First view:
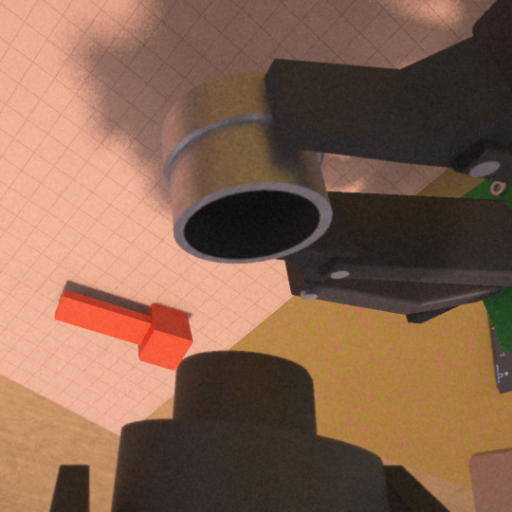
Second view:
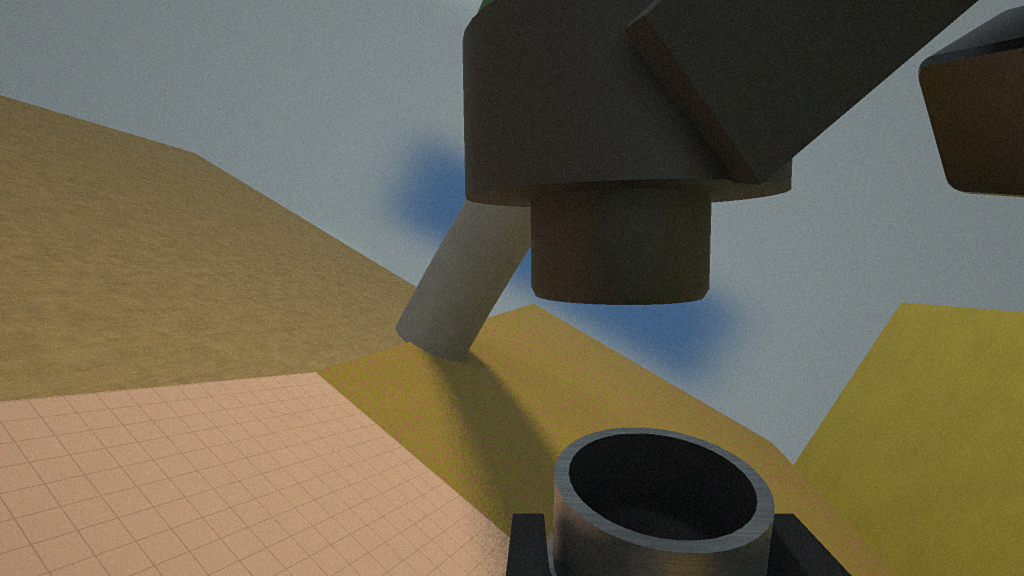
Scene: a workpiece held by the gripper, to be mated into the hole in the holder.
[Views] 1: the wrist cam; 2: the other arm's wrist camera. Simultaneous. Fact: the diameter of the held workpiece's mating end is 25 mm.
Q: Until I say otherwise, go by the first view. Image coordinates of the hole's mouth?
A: (249, 228)
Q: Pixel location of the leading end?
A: (242, 371)
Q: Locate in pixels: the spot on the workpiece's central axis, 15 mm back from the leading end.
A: (241, 455)
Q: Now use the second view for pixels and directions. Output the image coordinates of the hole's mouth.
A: (658, 477)
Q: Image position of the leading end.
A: (617, 294)
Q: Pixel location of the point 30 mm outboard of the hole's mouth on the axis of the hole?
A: (672, 286)
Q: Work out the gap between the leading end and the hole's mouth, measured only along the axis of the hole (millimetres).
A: 28.3
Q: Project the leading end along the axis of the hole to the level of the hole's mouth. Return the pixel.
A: (608, 469)
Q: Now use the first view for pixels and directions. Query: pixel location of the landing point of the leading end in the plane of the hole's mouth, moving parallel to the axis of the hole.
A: (226, 244)
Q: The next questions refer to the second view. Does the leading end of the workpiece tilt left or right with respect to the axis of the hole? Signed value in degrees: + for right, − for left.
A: 2.5
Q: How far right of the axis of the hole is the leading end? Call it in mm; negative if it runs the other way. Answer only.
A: -7.5
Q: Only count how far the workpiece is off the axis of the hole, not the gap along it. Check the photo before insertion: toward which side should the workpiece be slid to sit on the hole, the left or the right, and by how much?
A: The right, 7.5 mm
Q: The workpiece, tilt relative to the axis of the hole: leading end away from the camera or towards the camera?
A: towards
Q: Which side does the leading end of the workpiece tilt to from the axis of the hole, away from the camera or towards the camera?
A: towards
